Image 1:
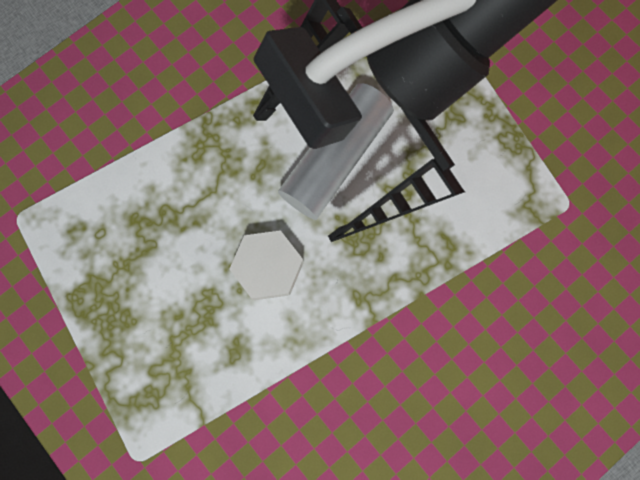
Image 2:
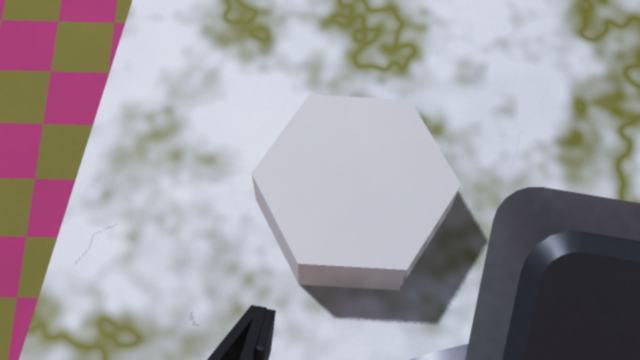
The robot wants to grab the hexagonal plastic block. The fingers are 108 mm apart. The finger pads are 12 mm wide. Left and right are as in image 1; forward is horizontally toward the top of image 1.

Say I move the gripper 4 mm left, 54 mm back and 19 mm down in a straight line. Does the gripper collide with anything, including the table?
No
